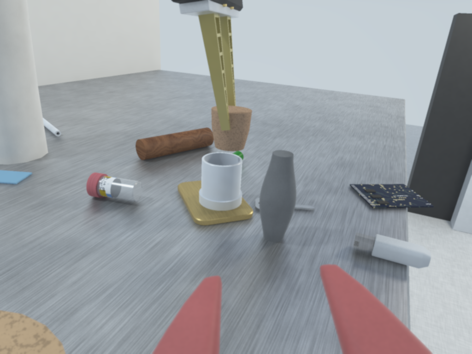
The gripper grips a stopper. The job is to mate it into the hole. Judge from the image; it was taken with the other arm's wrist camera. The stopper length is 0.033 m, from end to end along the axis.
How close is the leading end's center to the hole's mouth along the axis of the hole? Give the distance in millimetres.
15.1 mm

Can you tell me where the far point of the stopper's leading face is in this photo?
(229, 142)

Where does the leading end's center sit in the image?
(229, 146)

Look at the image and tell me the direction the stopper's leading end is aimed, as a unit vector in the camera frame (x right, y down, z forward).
[-0.06, 0.93, 0.37]

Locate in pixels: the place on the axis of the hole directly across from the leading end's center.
(222, 143)

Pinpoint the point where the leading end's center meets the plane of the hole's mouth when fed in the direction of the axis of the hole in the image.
(228, 162)

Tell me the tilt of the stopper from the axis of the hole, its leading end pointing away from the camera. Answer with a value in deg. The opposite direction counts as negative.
-2

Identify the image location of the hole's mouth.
(222, 158)

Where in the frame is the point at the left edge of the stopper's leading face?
(215, 146)

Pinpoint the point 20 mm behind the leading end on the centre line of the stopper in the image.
(230, 124)

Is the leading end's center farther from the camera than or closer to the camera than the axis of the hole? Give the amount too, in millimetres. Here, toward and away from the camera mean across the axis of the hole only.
Unclear from this view: somewhere between 17.0 mm closer and 5.0 mm closer. I'd look again from closer, or from another side.
